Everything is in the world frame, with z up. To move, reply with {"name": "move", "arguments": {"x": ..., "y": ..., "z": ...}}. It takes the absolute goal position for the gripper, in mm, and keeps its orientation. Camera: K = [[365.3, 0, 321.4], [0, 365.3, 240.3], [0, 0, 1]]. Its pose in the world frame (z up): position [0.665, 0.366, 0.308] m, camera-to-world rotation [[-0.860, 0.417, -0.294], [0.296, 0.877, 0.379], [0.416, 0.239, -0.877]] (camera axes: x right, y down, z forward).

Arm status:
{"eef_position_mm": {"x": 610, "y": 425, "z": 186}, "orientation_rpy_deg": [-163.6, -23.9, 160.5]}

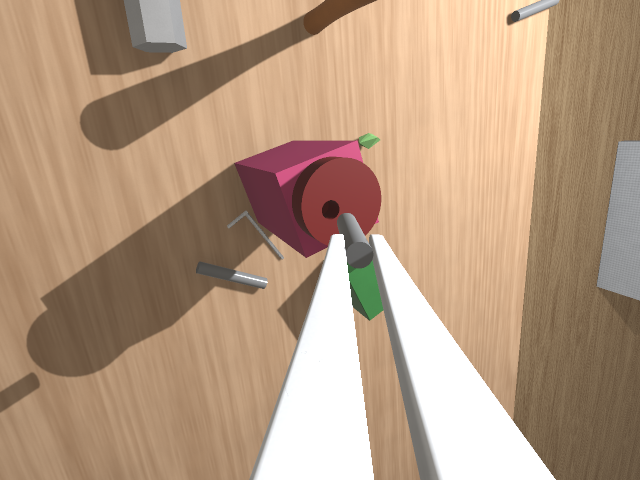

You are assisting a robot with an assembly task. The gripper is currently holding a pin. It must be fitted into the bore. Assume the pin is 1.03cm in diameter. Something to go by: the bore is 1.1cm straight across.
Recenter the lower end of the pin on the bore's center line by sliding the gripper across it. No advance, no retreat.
{"name": "move", "arguments": {"x": 611, "y": 420, "z": 186}}
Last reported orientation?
[-163.6, -23.9, 160.5]
